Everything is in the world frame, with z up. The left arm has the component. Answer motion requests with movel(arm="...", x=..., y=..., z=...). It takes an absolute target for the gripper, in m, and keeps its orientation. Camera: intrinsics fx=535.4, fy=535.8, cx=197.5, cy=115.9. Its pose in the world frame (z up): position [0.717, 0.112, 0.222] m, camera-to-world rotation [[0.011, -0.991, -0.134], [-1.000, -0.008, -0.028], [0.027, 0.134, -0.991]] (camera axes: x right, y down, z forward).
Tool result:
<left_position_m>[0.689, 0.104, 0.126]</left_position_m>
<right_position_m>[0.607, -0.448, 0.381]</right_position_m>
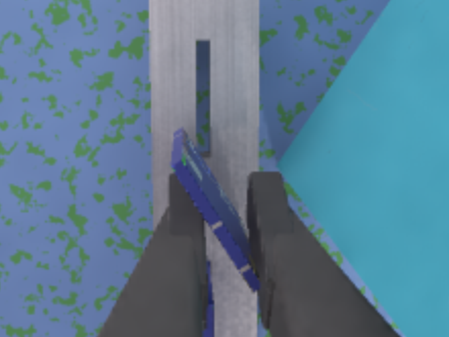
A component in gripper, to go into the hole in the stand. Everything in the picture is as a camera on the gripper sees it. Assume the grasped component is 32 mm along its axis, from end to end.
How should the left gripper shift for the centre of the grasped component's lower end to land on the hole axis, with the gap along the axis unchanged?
movel(arm="left", x=0.705, y=0.105, z=0.126)

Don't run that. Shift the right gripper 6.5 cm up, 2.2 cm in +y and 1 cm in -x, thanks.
movel(arm="right", x=0.597, y=-0.426, z=0.446)
